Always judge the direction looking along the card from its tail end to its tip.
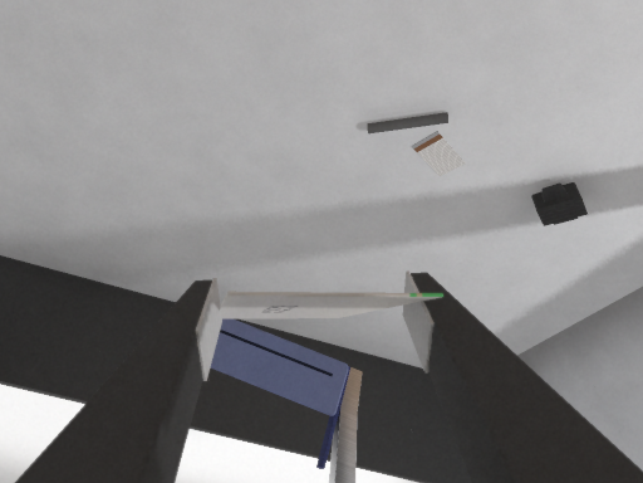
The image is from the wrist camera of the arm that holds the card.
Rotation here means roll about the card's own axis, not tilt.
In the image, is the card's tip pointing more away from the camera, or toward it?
Away
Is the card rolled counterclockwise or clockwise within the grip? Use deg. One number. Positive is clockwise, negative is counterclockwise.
1
